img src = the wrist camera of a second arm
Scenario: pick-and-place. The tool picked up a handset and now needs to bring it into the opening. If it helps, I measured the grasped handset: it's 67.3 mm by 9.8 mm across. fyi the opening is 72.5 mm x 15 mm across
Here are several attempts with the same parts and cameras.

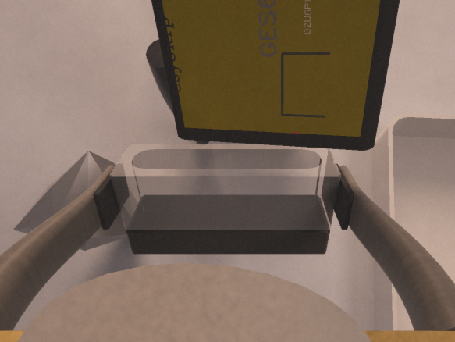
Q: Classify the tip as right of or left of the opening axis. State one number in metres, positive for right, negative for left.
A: 0.016

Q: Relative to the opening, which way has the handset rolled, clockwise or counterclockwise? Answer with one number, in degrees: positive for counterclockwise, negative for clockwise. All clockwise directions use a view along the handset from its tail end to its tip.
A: -14

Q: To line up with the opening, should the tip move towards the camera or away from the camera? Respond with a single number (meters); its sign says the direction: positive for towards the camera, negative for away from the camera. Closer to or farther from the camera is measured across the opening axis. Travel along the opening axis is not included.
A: -0.008

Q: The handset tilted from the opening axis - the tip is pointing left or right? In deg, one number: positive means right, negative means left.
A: 3

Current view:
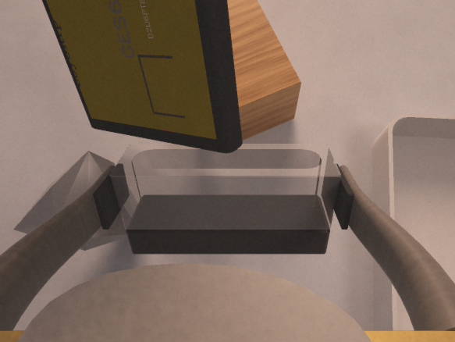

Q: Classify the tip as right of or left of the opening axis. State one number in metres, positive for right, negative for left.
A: -0.024

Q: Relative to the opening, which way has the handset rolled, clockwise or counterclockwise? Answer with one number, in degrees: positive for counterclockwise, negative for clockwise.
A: -28

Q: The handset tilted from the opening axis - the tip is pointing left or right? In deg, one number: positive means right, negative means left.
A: 5
